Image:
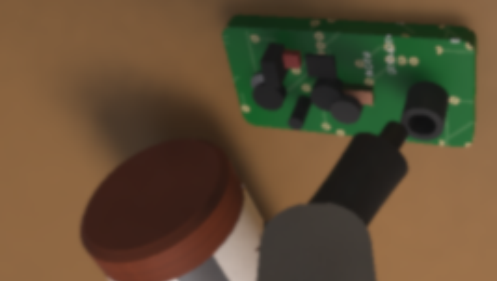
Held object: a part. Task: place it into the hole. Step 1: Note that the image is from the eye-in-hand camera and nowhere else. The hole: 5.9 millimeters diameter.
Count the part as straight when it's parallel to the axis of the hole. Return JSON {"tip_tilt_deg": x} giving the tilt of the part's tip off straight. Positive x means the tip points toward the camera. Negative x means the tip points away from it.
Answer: {"tip_tilt_deg": 9.2}

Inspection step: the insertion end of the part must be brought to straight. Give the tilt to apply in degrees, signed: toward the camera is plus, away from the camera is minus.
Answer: -9.2°

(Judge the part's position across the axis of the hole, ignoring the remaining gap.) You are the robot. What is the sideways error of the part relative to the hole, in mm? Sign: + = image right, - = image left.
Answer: -4.4 mm

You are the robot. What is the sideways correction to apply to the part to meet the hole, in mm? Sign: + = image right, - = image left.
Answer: +4.4 mm

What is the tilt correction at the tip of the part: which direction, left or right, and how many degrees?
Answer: Left, 17.0°

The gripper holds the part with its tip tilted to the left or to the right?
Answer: The tip is tilted to the right.

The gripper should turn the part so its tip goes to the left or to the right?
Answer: So the tip goes to the left.
